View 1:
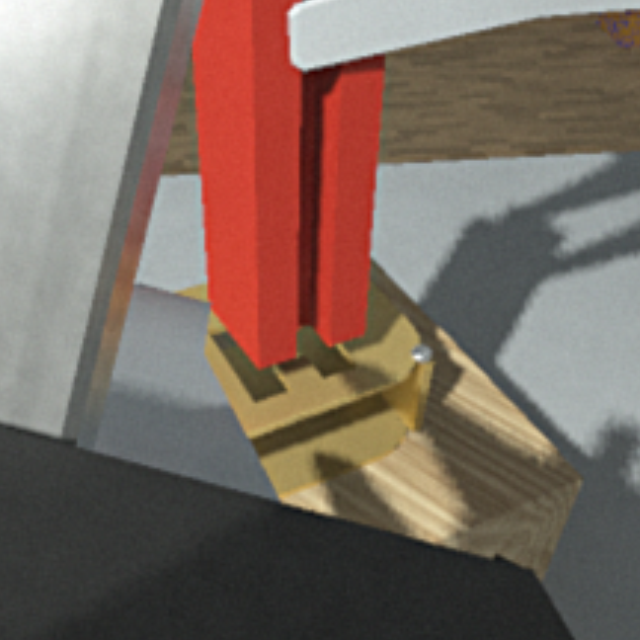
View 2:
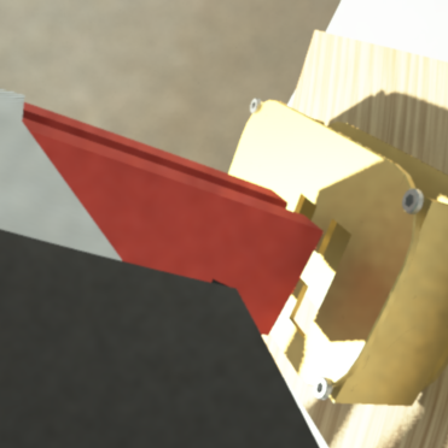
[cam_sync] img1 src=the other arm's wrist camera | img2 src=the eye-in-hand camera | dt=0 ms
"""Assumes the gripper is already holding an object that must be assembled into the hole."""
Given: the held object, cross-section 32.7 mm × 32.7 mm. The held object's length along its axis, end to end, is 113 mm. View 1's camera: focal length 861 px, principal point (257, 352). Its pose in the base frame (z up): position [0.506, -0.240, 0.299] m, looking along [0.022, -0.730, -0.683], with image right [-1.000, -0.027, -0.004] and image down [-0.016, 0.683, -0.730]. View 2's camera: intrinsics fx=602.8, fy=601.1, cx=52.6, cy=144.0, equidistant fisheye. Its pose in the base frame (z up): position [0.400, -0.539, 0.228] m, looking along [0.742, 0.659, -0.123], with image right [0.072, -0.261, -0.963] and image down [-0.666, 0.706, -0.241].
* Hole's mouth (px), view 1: (281, 348)
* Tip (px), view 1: (284, 323)
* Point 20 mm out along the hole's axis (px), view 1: (282, 295)
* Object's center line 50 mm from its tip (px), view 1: (285, 160)
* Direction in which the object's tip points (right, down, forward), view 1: [0.02, 0.79, 0.61]
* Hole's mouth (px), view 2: (303, 262)
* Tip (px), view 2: (274, 260)
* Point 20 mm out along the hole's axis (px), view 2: (246, 250)
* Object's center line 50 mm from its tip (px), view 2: (119, 212)
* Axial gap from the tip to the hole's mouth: 10.2 mm
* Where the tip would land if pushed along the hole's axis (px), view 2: (302, 265)
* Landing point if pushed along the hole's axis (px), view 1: (284, 350)
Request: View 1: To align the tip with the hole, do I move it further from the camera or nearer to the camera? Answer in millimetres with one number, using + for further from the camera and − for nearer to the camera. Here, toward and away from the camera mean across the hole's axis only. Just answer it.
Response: 0.6
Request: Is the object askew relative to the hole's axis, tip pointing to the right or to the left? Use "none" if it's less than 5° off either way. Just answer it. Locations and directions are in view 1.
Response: none
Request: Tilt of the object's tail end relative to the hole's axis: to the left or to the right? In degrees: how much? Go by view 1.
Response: Left, 1°
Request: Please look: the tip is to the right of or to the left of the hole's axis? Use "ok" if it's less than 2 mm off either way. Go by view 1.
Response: ok
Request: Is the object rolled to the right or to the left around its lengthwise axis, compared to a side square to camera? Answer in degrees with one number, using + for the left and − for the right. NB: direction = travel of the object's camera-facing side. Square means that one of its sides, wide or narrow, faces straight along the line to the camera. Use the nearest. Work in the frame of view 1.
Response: -28
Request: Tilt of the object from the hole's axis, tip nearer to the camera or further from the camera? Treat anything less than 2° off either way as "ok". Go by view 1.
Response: Nearer
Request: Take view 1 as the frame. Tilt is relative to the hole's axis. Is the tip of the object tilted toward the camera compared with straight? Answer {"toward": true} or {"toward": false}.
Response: {"toward": true}
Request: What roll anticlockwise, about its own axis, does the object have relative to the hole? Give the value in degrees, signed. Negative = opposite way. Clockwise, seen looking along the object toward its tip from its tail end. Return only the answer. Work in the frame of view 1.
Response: 1
